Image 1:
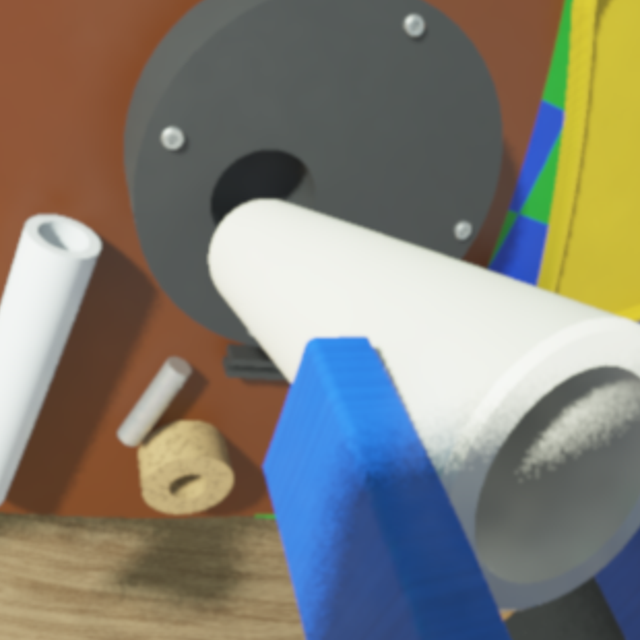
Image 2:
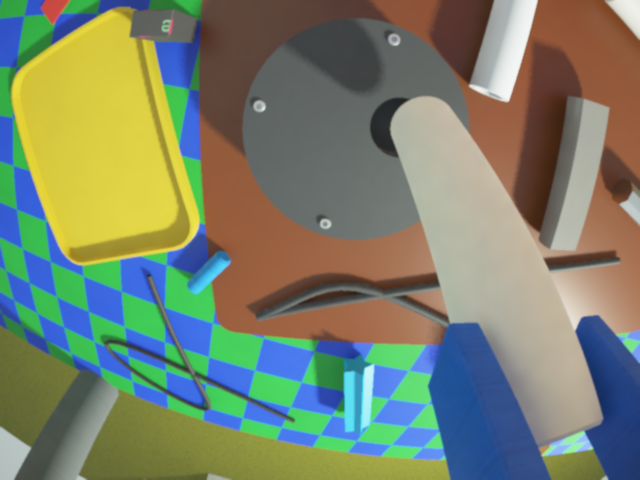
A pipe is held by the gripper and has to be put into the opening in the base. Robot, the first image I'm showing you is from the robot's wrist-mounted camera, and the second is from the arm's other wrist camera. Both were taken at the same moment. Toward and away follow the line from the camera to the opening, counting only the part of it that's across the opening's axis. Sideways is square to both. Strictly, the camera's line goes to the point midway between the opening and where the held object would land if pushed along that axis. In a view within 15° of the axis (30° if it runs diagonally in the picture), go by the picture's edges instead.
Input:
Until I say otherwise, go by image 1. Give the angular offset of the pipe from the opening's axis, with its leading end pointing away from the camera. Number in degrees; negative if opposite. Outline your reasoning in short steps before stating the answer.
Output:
Leading end at (265, 257)
50 mm back along its center line: (325, 299)
If it were straight, that would be at (324, 384)
The difference has a component of 61.9 px nearer to the camera
At about 3.54 px/mm, that's 61.9 / 3.54 = 17.5 mm
Its tail end leans asin(17.5 / 50) = 20° that way, so its leading end points further from the camera
Answer: 20
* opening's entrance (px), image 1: (263, 200)
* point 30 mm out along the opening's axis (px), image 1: (293, 253)
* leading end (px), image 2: (423, 126)
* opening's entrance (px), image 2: (400, 127)
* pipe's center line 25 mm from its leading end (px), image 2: (439, 157)
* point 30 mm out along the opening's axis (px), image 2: (413, 136)
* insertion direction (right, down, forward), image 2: [0.04, -0.44, 0.90]
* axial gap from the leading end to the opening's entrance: 25.1 mm
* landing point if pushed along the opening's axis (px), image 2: (411, 120)
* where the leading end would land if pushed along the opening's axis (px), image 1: (244, 212)

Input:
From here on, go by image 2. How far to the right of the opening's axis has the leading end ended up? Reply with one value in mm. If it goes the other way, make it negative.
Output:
5.5
